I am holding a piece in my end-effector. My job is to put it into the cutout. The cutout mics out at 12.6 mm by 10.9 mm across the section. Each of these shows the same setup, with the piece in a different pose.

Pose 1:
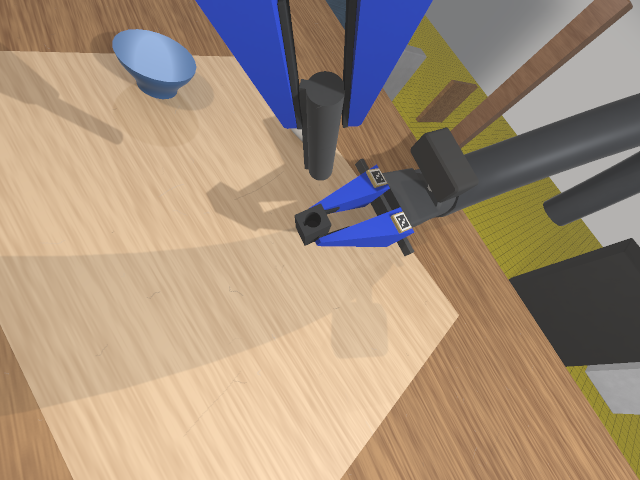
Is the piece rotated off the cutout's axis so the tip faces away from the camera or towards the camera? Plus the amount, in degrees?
Away, 1°
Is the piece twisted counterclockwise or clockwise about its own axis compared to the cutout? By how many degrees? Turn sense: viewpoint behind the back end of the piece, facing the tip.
Clockwise, 38°

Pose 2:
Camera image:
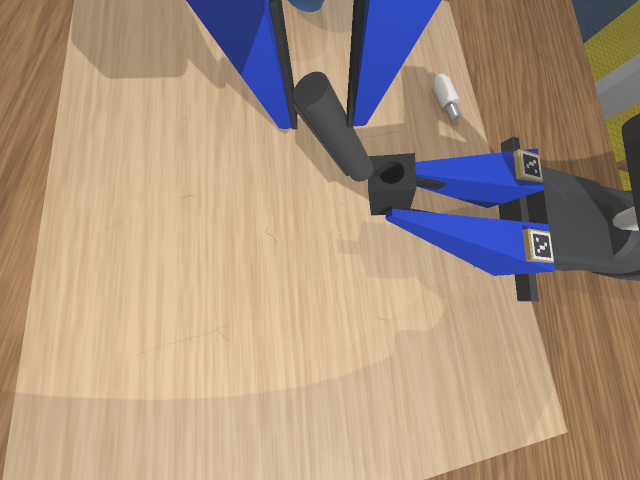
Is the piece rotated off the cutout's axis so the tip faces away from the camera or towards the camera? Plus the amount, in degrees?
Towards, 1°
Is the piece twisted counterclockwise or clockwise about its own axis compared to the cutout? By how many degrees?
Counterclockwise, 3°

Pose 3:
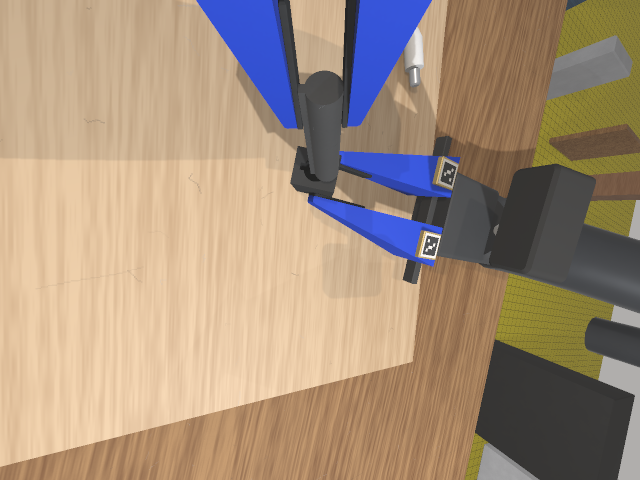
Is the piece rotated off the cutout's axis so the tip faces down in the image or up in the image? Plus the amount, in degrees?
Down, 16°
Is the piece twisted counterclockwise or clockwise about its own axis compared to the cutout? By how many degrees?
Counterclockwise, 13°

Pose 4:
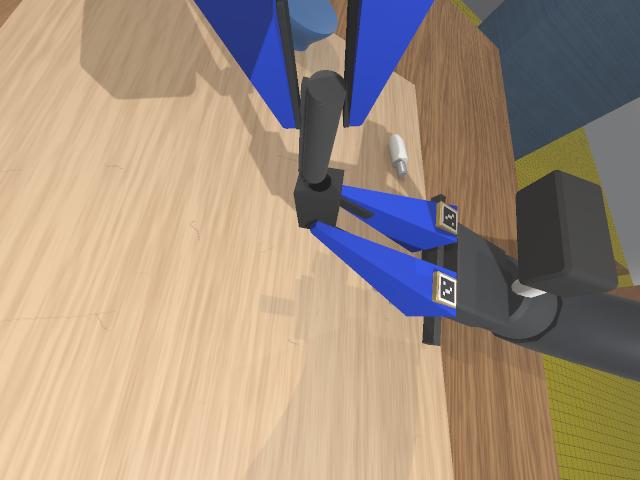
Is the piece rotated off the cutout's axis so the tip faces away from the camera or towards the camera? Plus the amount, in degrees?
Away, 9°
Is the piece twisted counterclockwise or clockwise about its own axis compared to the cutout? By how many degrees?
Counterclockwise, 1°

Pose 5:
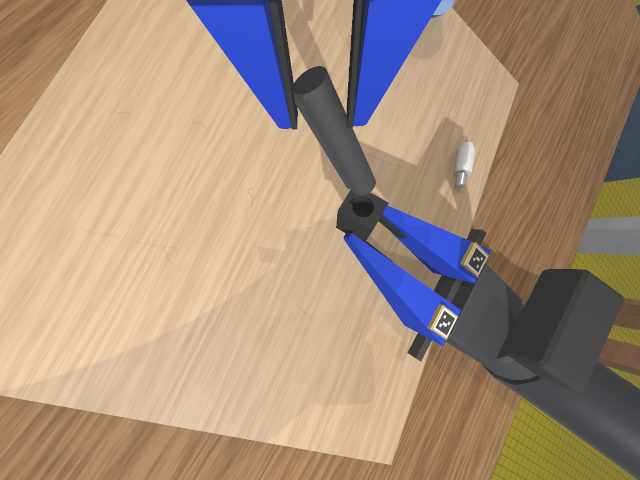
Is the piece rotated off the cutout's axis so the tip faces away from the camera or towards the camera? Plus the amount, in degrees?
Towards, 7°
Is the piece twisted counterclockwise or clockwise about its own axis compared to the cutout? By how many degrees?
Counterclockwise, 25°

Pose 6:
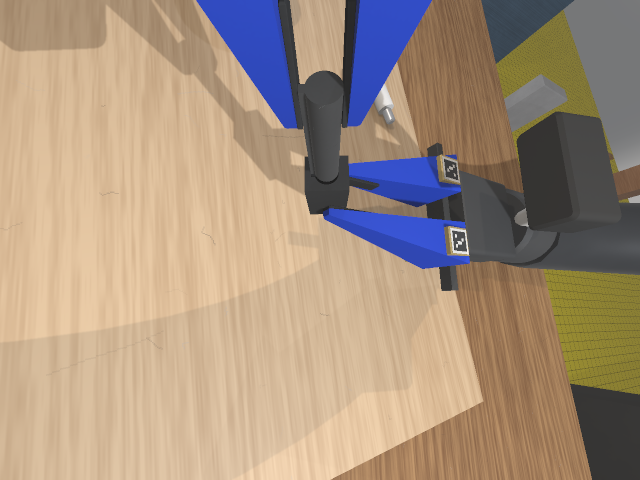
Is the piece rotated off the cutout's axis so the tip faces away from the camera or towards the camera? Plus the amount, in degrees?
0°
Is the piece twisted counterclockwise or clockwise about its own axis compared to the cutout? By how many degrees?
0°
